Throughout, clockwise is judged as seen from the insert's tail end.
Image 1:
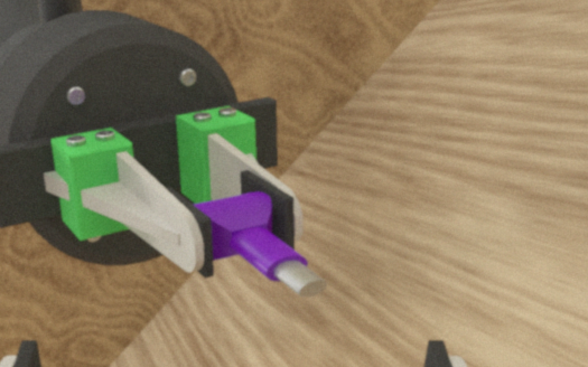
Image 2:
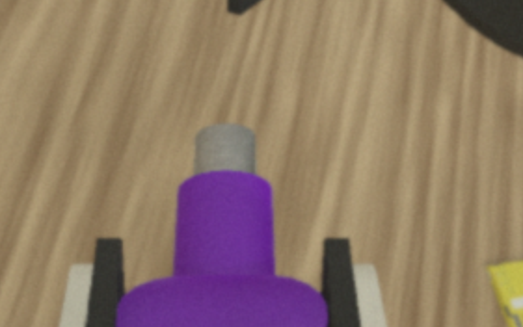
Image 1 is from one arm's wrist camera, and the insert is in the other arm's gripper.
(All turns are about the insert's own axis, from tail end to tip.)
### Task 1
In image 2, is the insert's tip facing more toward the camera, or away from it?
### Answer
Away
